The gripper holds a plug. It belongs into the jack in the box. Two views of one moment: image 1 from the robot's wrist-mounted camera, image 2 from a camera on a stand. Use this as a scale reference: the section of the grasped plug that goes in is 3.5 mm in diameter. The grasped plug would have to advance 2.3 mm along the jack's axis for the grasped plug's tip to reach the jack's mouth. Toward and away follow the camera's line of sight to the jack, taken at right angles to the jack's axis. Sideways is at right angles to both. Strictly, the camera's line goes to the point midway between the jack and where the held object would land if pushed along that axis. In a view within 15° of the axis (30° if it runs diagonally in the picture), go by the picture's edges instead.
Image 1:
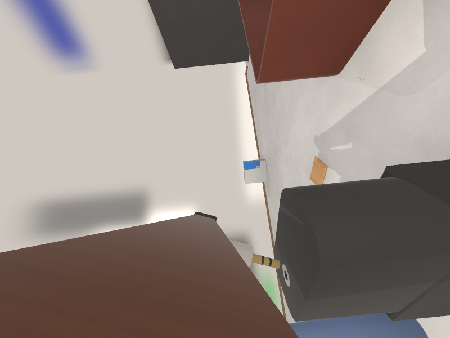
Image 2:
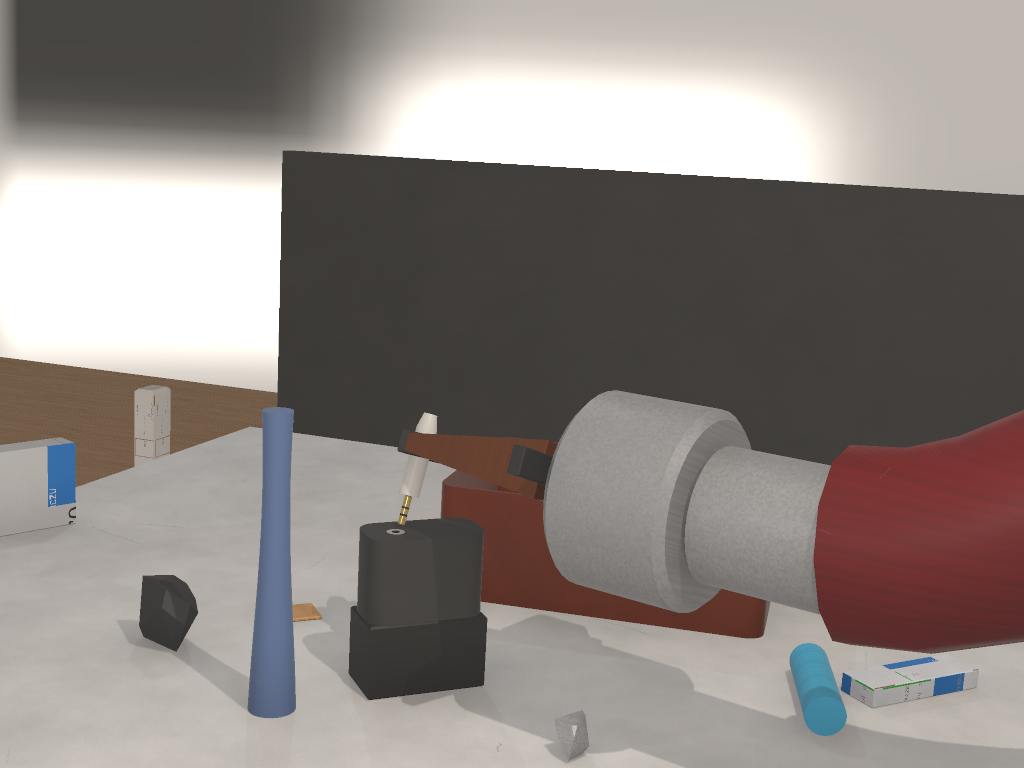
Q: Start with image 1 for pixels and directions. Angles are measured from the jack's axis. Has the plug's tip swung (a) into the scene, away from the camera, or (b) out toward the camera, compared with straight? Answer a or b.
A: a
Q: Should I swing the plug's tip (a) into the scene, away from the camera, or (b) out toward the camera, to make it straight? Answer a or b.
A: b
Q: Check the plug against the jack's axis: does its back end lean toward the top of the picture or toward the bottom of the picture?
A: up
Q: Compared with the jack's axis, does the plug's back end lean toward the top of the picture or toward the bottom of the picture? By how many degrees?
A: up, 17°
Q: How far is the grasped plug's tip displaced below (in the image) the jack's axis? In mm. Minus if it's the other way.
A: -4
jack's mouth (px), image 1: (286, 275)
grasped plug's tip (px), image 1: (279, 264)
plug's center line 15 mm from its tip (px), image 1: (247, 256)
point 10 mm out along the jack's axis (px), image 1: (263, 277)
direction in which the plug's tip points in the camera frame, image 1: [0.97, 0.25, 0.00]
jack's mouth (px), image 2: (395, 531)
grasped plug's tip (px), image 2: (400, 524)
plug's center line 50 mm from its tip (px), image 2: (428, 421)
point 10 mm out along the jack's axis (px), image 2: (396, 511)
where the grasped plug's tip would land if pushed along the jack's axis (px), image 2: (400, 529)
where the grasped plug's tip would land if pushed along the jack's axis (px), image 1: (284, 264)
